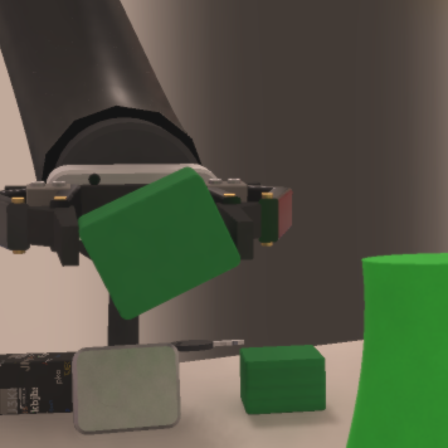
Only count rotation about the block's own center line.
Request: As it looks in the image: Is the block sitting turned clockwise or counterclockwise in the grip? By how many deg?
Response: counterclockwise, 25.2 degrees
